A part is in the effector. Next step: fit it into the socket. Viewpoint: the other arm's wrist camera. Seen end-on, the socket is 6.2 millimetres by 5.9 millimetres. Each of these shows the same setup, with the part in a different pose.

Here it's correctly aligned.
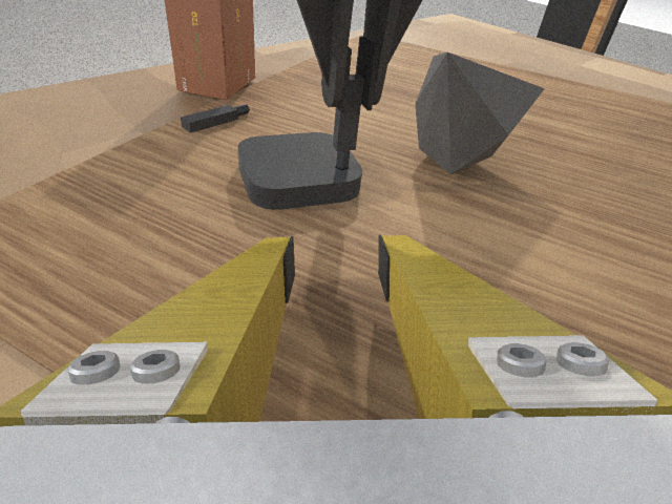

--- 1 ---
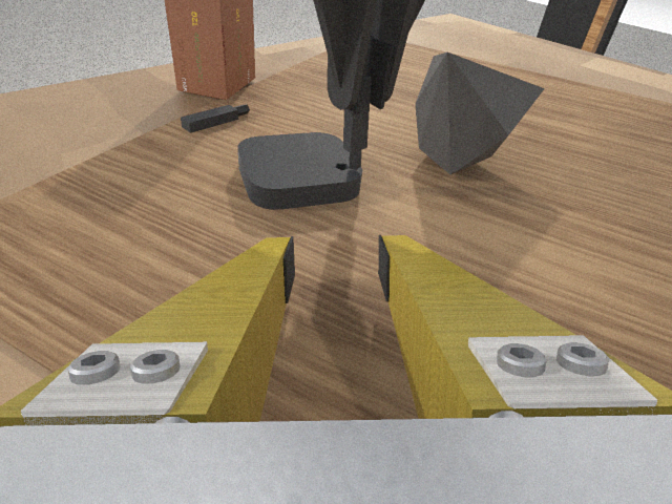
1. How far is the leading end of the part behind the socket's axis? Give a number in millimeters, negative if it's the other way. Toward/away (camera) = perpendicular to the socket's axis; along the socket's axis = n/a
-1.7
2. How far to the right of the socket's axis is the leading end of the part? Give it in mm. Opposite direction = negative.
5.6
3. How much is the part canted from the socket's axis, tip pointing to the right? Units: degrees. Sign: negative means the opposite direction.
4
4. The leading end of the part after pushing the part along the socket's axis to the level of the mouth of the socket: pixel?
(354, 169)
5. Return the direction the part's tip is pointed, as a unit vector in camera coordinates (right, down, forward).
[-0.01, 0.75, 0.66]

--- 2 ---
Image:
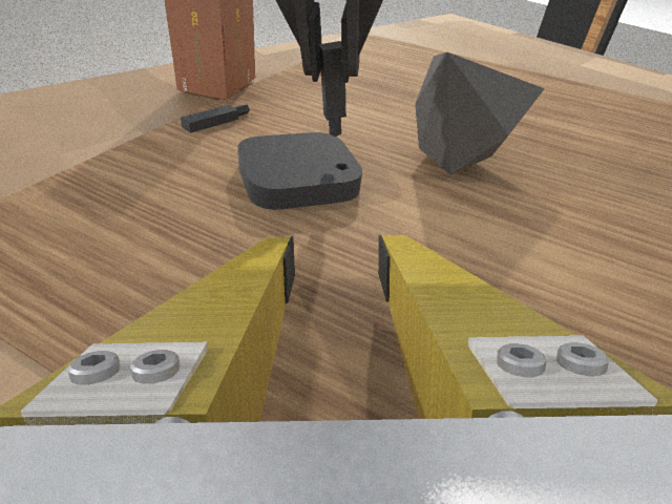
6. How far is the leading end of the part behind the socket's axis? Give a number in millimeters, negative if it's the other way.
10.7
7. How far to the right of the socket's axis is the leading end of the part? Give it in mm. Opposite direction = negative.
-4.4
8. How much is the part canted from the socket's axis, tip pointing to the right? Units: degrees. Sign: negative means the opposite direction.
6
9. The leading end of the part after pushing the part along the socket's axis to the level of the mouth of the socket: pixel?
(333, 154)
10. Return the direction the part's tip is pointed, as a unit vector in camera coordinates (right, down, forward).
[0.04, 0.66, 0.75]

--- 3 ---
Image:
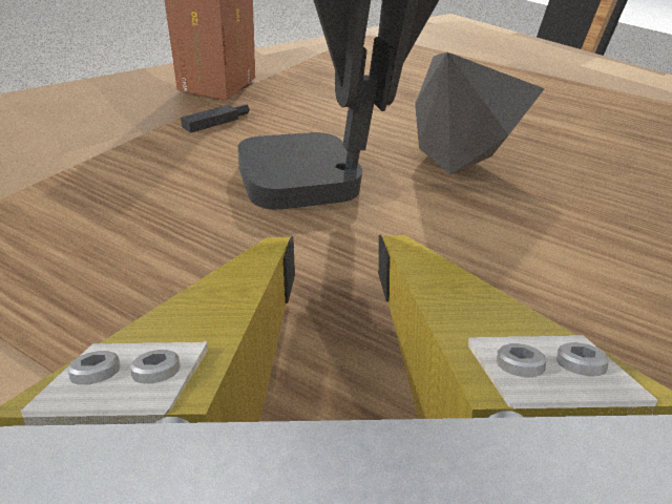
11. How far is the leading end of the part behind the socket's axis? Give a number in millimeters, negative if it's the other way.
0.6
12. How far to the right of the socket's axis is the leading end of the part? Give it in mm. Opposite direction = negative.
4.0
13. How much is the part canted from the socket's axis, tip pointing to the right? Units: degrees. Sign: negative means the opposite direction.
-2
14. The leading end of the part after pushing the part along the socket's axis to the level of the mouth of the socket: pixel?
(350, 166)
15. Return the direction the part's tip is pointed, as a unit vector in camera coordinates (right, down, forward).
[-0.13, 0.77, 0.63]

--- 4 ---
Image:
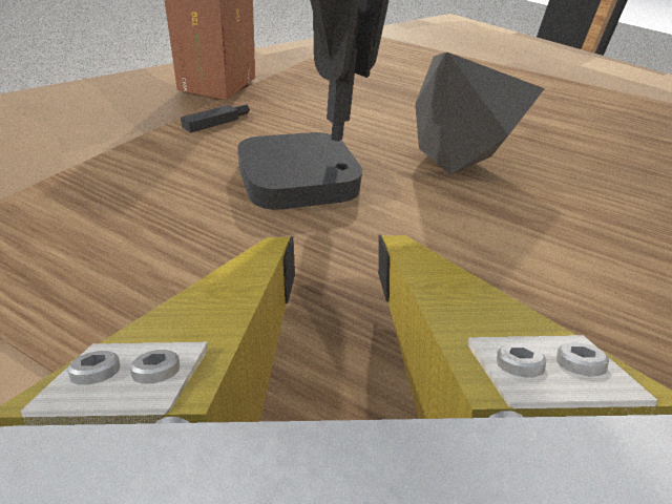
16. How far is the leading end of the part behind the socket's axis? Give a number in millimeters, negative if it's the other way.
11.3
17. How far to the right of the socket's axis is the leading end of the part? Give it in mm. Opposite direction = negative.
-3.8
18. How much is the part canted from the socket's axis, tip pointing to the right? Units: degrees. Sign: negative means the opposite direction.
0
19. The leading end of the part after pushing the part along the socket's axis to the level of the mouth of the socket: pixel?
(335, 154)
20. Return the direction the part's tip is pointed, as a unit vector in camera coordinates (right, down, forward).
[-0.08, 0.77, 0.64]

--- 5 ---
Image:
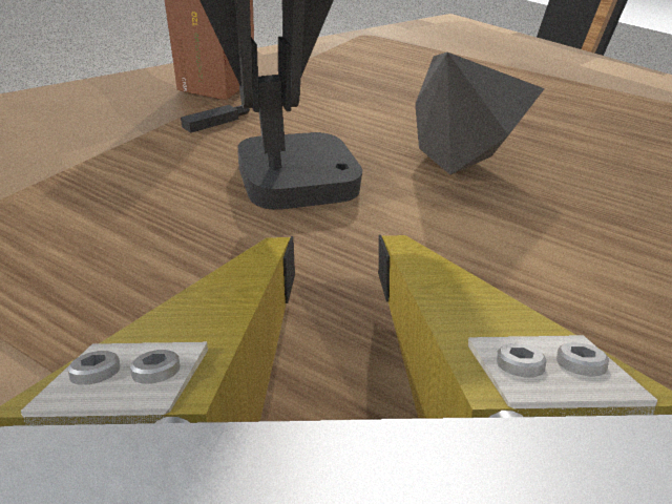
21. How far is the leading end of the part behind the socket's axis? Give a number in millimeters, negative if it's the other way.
-4.7
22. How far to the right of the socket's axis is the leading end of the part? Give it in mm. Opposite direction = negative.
-29.7
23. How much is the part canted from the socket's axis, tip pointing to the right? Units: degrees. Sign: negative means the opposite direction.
4
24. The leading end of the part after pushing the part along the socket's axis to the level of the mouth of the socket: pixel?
(275, 167)
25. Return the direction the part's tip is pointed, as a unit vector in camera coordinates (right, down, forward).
[-0.02, 0.69, 0.72]

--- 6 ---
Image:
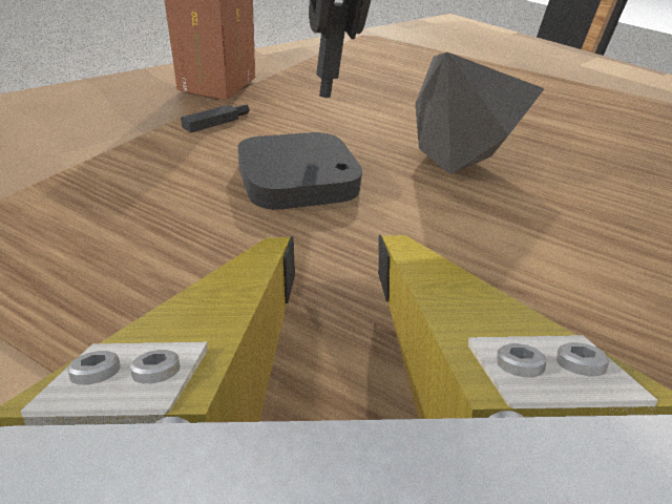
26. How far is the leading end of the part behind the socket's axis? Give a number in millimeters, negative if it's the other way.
33.1
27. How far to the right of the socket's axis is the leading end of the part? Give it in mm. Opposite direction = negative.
-10.9
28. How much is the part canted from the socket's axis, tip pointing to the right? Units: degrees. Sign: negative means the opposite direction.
-4
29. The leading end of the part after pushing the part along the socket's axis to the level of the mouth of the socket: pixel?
(322, 132)
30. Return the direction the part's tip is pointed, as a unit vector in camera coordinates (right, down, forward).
[-0.15, 0.77, 0.62]

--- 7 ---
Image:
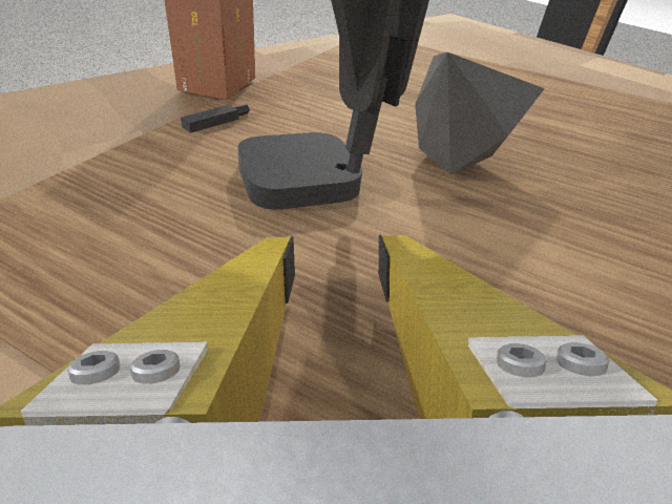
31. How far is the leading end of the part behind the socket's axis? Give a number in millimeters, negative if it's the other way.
-11.7
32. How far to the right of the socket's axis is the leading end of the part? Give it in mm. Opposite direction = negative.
4.9
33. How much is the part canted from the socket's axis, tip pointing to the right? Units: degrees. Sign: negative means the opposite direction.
-5
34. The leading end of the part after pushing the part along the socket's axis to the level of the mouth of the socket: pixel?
(351, 180)
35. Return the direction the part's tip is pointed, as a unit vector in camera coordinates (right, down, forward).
[-0.18, 0.79, 0.58]
